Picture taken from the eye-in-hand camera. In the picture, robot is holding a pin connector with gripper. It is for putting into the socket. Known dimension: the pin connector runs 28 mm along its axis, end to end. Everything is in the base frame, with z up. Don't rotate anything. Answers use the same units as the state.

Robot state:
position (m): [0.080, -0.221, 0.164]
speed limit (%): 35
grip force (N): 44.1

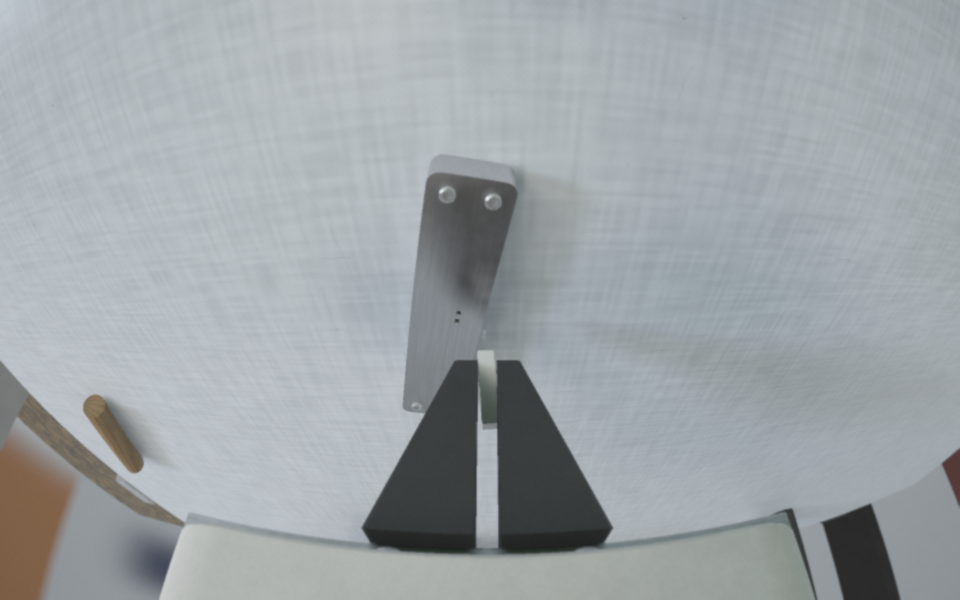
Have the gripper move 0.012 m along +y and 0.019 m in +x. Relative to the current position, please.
[0.019, 0.012, 0.000]
